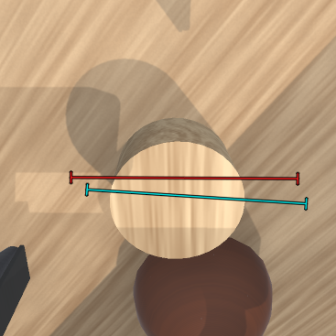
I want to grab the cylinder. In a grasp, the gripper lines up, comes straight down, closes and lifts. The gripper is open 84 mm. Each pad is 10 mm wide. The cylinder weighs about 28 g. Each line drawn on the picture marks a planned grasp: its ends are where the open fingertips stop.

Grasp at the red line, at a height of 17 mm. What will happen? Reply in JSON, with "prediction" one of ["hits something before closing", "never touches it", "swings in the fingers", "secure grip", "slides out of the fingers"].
{"prediction": "secure grip"}
